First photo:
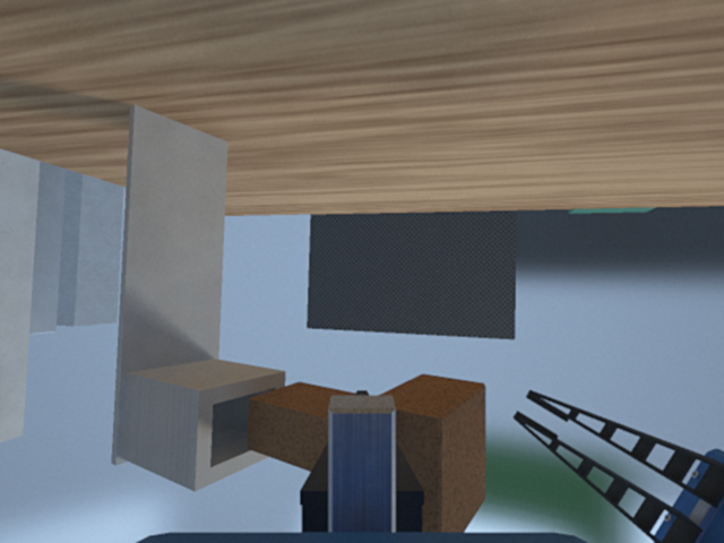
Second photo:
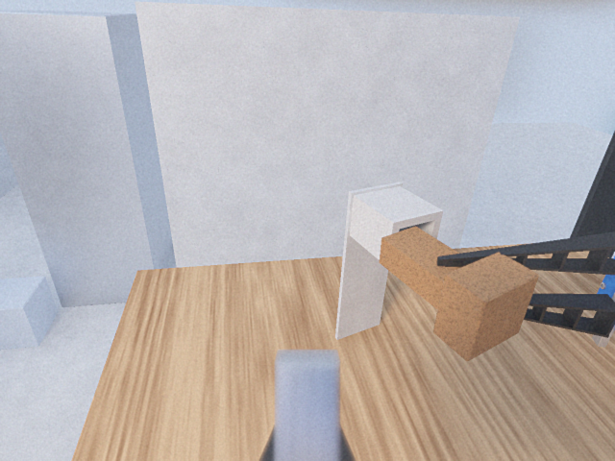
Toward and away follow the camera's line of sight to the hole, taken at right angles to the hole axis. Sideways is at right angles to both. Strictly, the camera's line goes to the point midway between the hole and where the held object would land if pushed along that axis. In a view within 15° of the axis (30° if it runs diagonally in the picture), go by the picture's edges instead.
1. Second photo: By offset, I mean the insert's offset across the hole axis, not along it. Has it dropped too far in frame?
Yes
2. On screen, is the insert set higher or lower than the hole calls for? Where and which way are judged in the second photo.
lower
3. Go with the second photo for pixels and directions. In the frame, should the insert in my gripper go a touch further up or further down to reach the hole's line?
up
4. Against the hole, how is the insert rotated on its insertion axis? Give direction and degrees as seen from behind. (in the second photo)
Anticlockwise 2.9°
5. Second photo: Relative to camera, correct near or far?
Far
